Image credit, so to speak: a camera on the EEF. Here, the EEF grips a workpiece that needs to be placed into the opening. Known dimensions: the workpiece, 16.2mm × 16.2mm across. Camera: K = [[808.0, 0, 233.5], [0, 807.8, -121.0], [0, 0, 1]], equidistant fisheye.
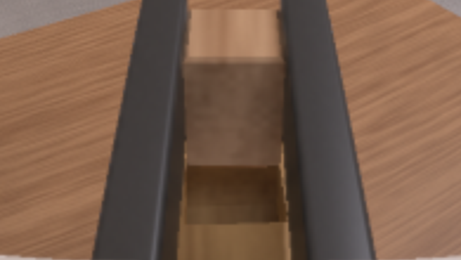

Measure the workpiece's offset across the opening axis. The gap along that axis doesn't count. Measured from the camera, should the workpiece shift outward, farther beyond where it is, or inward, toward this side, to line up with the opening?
Inward
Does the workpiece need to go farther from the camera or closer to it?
Closer to the camera, by 4.0 mm.
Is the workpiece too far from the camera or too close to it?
Too far from the camera, by 4.0 mm.
